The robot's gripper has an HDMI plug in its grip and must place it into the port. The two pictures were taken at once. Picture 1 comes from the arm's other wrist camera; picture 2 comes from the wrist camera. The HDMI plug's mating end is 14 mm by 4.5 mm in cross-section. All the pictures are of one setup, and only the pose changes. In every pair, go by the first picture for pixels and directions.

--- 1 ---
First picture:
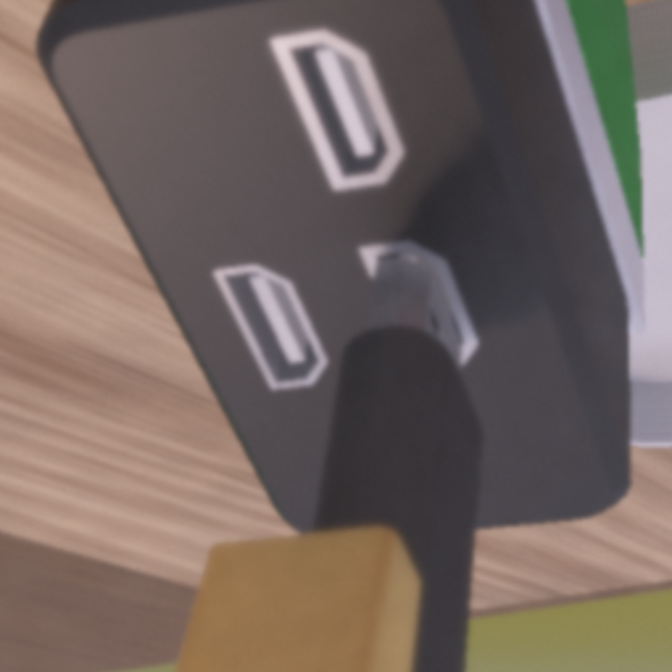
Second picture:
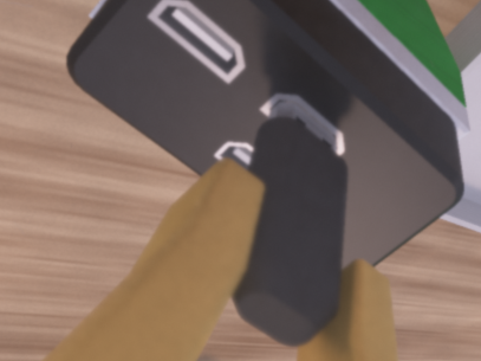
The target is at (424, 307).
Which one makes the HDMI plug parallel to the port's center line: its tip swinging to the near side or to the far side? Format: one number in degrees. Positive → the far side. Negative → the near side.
0.0
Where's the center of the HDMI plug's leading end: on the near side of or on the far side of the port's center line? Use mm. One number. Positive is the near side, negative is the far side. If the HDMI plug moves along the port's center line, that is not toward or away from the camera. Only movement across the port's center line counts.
0
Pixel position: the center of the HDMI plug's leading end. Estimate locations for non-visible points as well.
(423, 311)
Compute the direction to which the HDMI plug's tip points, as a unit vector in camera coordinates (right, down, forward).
[0.09, -0.58, 0.81]
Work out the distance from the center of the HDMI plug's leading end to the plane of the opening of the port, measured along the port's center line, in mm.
0

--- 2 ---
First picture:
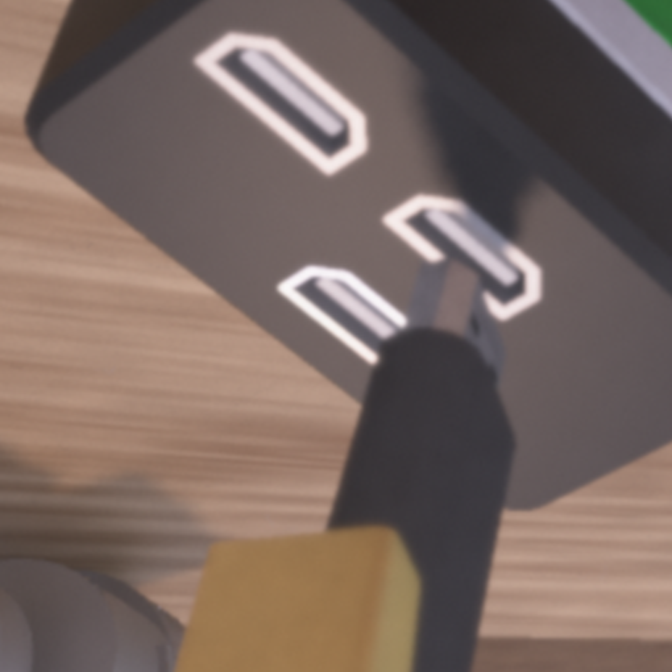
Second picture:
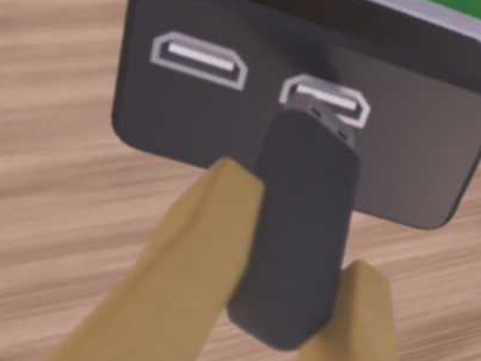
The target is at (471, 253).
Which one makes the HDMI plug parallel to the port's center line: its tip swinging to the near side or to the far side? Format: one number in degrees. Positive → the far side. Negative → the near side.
2.4
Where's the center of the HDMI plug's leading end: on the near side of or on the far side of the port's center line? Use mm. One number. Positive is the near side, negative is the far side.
0
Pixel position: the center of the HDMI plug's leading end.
(468, 312)
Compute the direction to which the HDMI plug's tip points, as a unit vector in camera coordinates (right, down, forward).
[0.21, -0.59, 0.78]
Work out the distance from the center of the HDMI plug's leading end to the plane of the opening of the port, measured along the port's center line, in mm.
7

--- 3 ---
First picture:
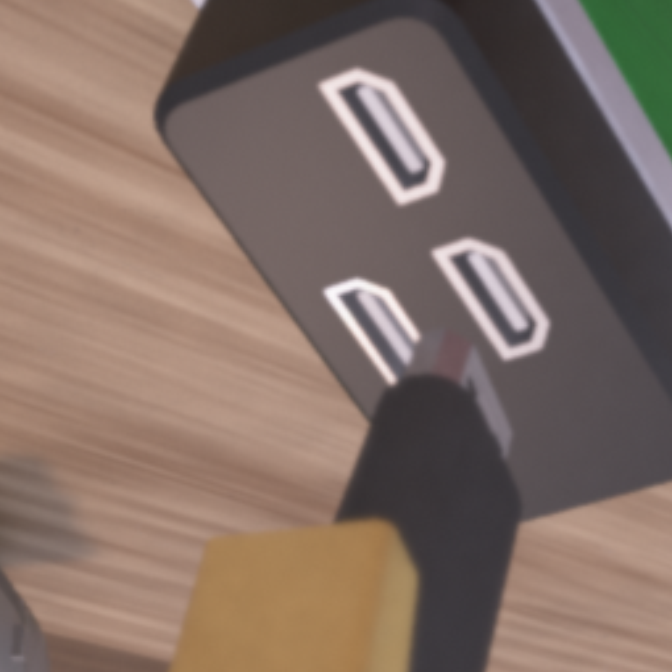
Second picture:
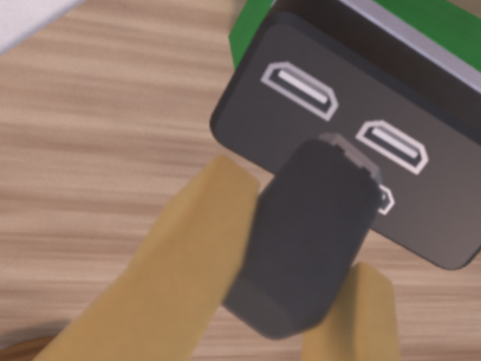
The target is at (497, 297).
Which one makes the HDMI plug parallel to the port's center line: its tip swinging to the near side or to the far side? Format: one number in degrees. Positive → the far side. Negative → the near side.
-7.5
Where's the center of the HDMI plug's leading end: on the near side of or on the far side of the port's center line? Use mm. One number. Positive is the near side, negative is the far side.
12
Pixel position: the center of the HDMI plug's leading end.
(470, 391)
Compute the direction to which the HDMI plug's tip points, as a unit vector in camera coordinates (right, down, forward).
[0.21, -0.37, 0.91]
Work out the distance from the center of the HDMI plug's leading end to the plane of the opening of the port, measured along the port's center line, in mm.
26

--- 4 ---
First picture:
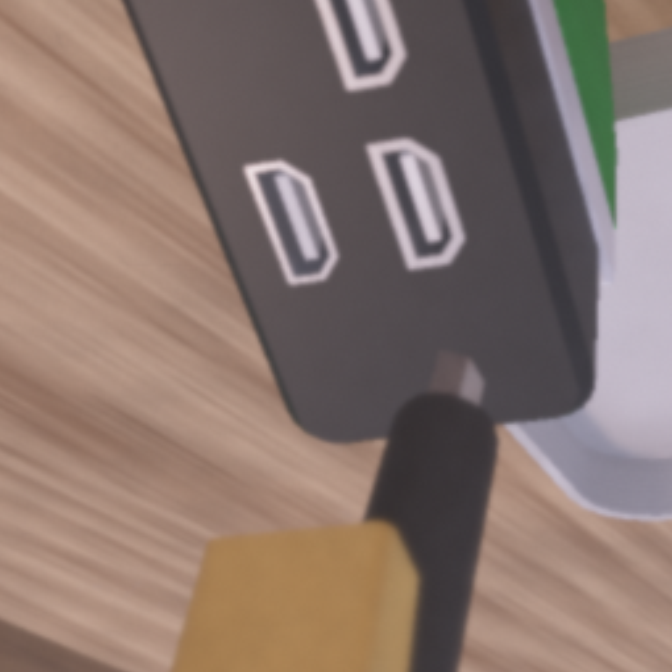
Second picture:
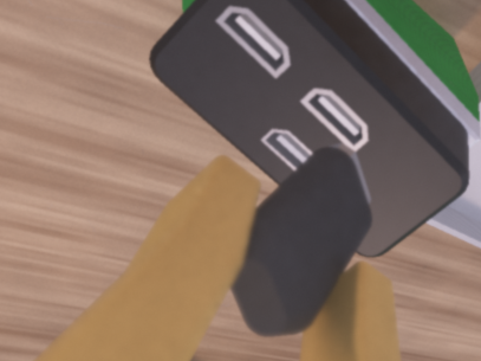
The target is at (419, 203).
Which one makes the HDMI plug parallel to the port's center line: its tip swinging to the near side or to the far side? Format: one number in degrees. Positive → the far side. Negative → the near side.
-11.4
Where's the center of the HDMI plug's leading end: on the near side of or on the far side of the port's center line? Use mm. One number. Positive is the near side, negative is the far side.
-2
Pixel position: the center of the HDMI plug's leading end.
(448, 420)
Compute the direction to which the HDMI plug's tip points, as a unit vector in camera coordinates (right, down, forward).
[0.15, -0.28, 0.95]
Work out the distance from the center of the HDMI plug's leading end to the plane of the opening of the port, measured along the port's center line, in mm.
28

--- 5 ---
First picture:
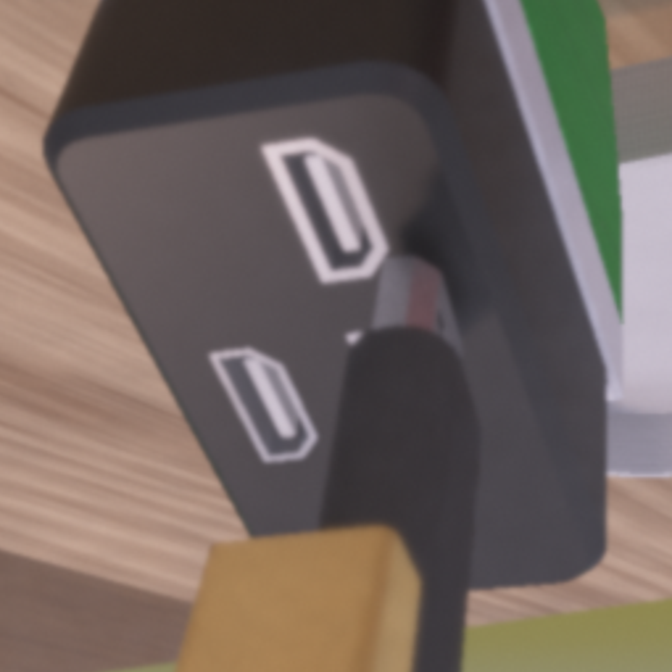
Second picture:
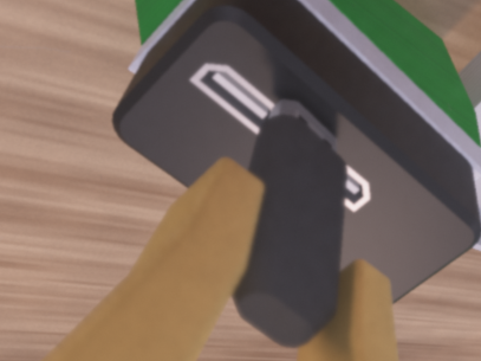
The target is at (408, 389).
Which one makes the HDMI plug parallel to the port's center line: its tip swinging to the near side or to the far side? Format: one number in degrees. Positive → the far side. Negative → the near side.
0.2
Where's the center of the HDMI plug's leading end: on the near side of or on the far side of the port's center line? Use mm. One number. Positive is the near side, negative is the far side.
13
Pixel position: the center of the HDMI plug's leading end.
(426, 310)
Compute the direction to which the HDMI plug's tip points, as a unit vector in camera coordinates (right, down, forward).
[0.10, -0.58, 0.81]
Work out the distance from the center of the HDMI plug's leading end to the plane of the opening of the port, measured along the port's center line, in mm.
2
